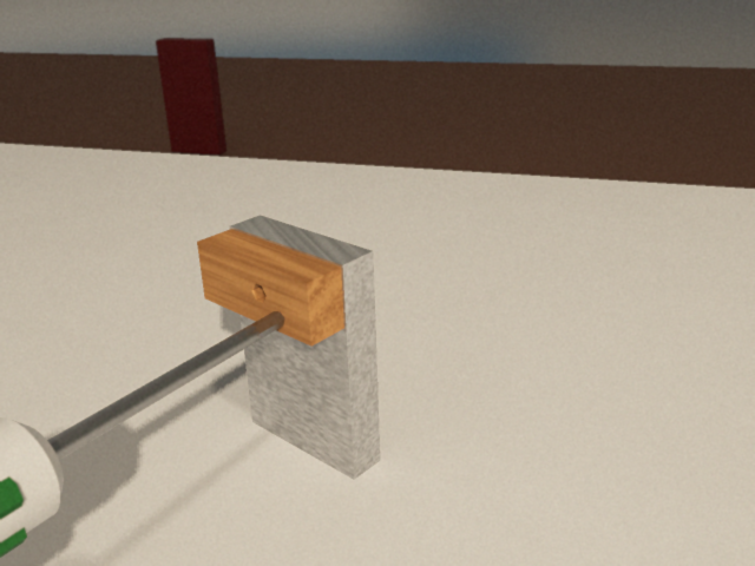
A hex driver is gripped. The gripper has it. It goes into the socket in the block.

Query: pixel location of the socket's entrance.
(258, 293)
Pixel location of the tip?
(279, 318)
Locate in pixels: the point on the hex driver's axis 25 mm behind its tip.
(209, 359)
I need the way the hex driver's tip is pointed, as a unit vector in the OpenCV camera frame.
[0.53, -0.33, 0.78]
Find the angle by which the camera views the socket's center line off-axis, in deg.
56
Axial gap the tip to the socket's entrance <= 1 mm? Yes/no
Yes
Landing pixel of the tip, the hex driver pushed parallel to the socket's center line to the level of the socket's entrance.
(280, 317)
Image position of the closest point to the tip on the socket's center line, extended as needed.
(257, 293)
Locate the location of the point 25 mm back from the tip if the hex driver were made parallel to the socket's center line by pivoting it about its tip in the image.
(197, 358)
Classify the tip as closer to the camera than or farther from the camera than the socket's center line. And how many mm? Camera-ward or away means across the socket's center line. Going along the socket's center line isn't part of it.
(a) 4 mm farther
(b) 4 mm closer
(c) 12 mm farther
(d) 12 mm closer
b
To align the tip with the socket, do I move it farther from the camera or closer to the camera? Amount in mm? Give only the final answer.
4 mm farther
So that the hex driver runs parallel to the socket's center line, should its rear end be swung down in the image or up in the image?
Up
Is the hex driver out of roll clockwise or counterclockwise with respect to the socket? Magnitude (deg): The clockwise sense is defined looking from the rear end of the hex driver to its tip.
Can't tell exactly from this view: probably between 2 degrees clockwise and 27 degrees counterclockwise. I'd look again from closer, or from another side.
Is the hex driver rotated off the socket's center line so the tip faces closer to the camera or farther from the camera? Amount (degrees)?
9 degrees farther
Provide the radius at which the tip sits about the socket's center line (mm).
9
